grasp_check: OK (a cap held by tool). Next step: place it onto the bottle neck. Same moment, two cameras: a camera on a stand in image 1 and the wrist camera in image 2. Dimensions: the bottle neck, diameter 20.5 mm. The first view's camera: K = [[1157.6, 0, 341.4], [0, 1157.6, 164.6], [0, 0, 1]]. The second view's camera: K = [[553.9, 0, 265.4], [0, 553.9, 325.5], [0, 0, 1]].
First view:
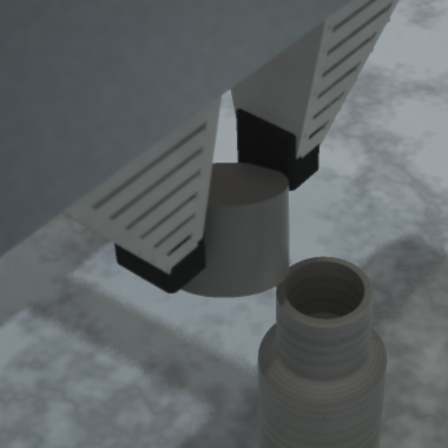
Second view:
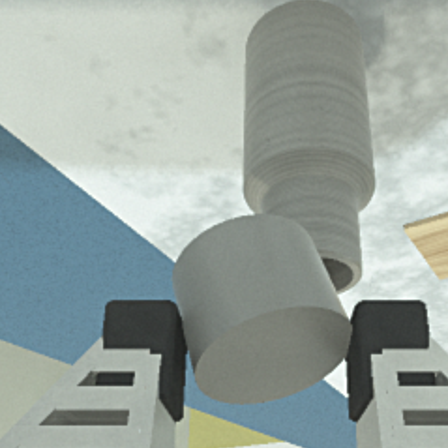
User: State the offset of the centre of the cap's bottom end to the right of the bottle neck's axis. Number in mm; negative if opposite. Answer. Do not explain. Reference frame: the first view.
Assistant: -20.1
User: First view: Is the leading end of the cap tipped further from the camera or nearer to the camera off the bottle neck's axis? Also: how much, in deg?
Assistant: Nearer, 21°
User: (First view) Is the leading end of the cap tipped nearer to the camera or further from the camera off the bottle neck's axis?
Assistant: Nearer
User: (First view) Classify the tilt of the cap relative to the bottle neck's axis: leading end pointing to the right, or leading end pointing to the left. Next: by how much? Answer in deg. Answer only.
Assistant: 0°
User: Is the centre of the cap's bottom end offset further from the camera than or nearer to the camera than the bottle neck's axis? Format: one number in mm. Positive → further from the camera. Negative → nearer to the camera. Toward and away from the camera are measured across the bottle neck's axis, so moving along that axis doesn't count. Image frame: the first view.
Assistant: -0.8
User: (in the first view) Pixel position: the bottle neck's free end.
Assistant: (324, 289)
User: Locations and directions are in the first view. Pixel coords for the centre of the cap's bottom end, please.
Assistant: (227, 271)
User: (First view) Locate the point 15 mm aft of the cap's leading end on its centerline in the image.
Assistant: (226, 203)
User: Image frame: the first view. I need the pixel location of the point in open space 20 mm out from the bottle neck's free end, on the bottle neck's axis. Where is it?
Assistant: (327, 219)
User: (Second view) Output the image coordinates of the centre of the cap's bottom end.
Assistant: (244, 269)
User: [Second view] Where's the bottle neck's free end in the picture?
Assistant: (311, 278)
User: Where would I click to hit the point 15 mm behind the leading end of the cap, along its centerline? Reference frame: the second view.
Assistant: (268, 338)
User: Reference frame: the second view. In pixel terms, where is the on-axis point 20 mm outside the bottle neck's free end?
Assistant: (315, 372)
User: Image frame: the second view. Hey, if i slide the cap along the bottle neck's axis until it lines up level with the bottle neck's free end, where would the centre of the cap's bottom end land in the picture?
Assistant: (244, 237)
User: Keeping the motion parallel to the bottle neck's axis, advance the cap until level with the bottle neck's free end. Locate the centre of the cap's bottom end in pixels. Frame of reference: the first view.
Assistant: (228, 293)
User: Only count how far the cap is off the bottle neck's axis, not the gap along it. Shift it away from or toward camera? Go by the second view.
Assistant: Away
